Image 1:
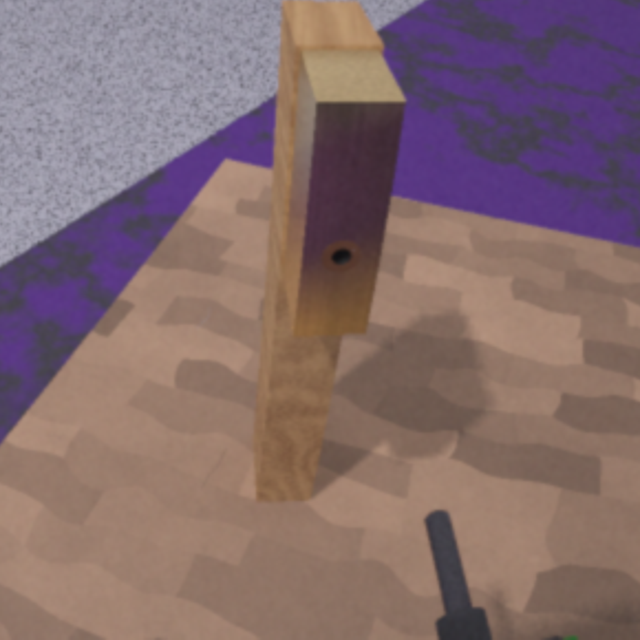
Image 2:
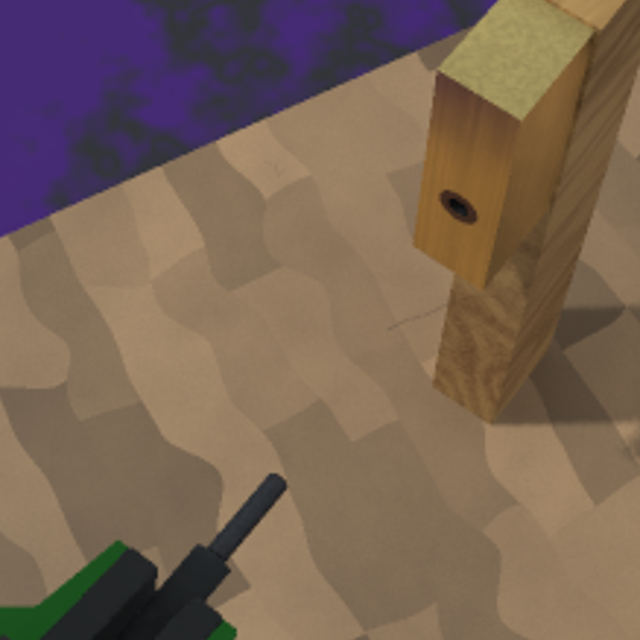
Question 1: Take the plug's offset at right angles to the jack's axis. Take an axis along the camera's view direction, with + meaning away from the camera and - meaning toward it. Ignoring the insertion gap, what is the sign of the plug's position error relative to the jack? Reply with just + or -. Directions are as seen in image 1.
+

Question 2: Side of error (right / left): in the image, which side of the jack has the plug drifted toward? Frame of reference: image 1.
Right

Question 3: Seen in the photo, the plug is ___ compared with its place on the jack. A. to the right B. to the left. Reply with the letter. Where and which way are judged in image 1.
A
